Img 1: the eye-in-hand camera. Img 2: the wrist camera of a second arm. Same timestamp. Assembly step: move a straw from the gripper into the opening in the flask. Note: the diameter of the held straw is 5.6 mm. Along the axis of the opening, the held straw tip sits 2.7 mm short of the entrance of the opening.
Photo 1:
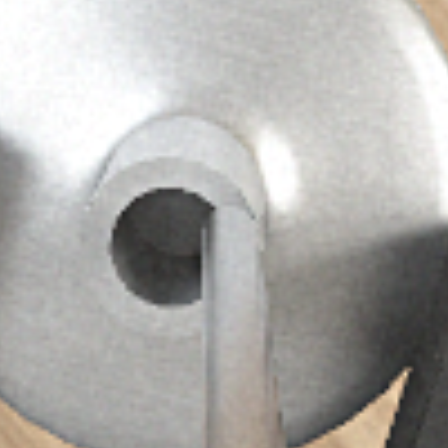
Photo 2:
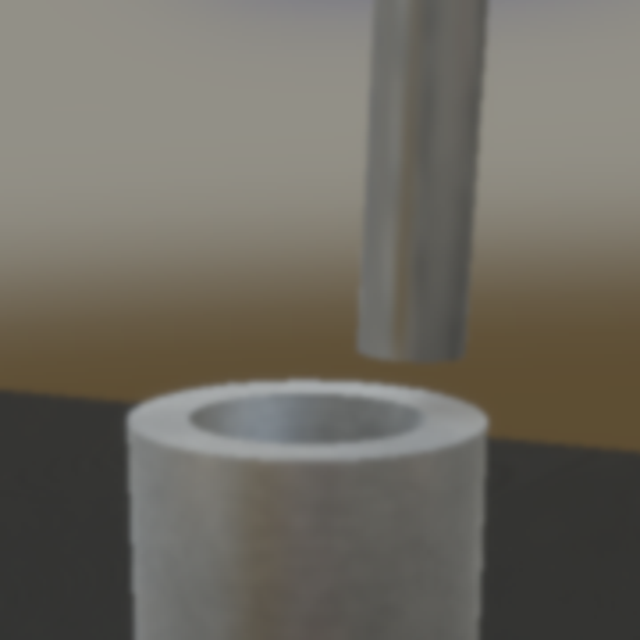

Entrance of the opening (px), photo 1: [170, 247]
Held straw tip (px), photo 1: [230, 234]
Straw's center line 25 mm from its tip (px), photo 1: [233, 283]
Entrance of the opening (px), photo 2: [307, 417]
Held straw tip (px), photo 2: [411, 351]
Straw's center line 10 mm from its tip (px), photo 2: [422, 145]
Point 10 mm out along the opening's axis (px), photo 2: [307, 209]
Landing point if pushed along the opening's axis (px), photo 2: [410, 403]
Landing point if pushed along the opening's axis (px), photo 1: [230, 230]
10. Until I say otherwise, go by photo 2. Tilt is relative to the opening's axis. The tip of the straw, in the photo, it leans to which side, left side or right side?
left
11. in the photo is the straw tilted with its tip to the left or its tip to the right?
left
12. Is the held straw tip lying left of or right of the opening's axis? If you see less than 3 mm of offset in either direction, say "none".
Right
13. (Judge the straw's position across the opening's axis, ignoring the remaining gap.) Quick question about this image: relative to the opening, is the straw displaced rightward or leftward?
It's displaced rightward.
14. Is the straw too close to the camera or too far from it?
Too far
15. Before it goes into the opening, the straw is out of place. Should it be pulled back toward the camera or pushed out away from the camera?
Pulled back
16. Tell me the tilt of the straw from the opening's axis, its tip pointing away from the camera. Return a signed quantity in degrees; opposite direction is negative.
0
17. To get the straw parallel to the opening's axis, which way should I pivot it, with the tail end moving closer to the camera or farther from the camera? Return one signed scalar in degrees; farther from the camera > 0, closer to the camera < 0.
0
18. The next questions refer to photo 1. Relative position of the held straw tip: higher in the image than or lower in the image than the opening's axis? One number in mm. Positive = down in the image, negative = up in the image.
-1.8
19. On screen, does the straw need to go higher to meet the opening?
No
